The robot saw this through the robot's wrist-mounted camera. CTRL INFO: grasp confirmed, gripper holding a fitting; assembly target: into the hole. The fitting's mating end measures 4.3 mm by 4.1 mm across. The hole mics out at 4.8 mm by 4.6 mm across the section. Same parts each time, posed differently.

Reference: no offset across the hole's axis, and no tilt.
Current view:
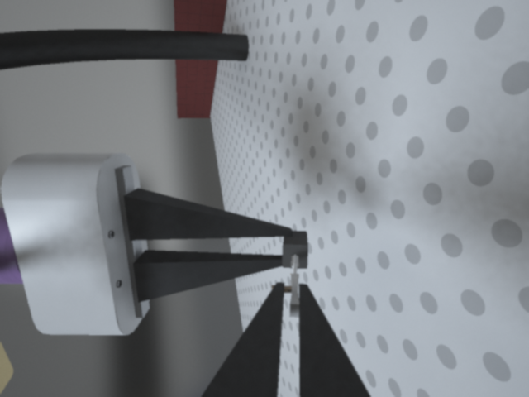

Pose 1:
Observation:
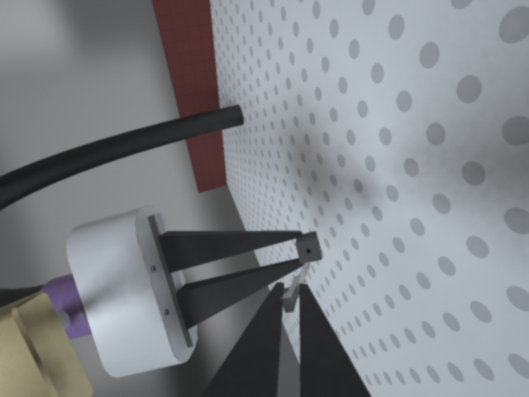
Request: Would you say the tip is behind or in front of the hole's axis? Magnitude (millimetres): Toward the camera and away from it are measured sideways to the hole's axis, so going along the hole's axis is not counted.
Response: 1 mm behind
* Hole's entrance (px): (308, 251)
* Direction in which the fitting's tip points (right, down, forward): [0.31, -0.14, 0.94]

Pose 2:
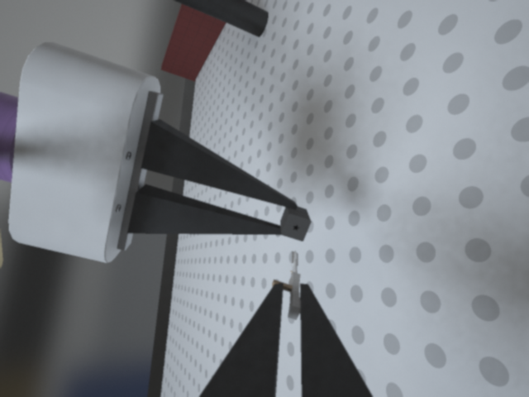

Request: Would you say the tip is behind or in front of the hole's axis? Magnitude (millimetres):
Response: 9 mm behind
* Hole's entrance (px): (296, 227)
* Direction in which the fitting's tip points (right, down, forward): [0.10, -0.35, 0.93]

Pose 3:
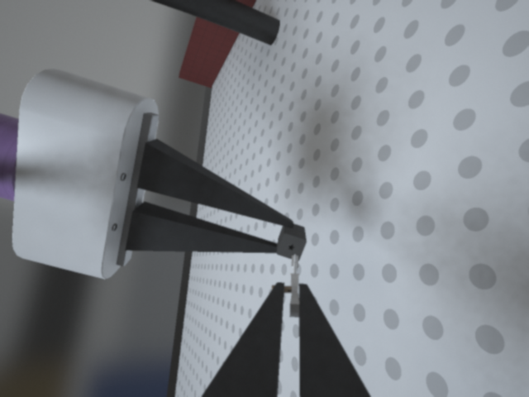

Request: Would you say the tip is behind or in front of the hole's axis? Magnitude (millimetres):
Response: 2 mm behind
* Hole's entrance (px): (291, 247)
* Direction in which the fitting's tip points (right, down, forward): [0.10, -0.28, 0.96]

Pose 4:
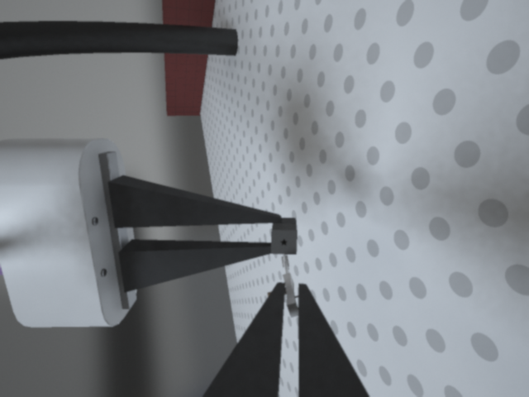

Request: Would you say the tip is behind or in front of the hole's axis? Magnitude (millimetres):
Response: 10 mm behind
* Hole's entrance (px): (284, 242)
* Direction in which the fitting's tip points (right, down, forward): [-0.01, -0.27, 0.96]

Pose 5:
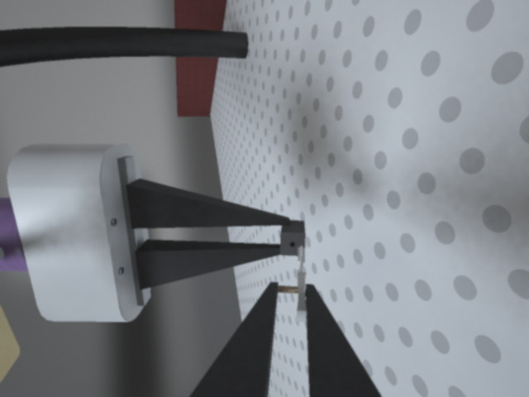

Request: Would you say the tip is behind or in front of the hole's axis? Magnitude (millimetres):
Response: 1 mm in front
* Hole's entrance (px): (292, 244)
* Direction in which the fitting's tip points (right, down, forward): [0.11, -0.44, 0.89]

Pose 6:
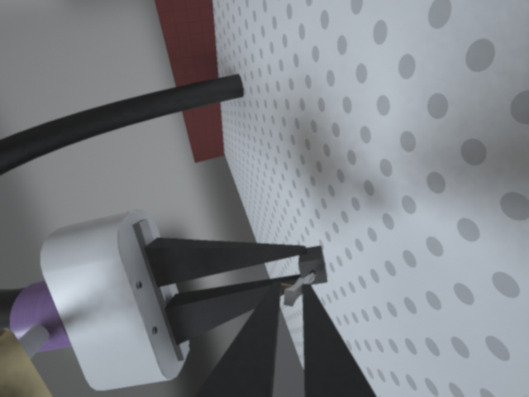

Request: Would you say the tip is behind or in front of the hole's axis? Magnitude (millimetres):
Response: 0 mm
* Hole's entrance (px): (312, 272)
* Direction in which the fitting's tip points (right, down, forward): [0.36, 0.05, 0.93]

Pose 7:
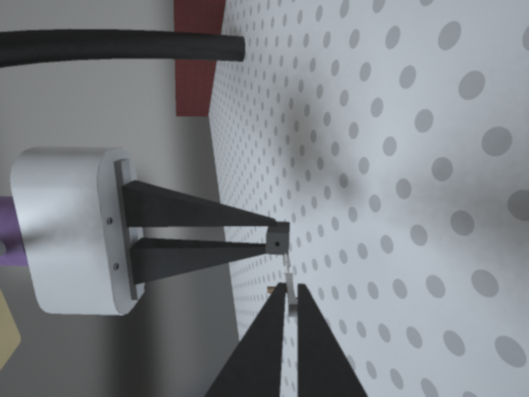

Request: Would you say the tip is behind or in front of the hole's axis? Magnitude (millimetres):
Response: 1 mm in front
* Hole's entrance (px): (277, 244)
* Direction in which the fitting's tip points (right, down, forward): [0.01, -0.28, 0.96]
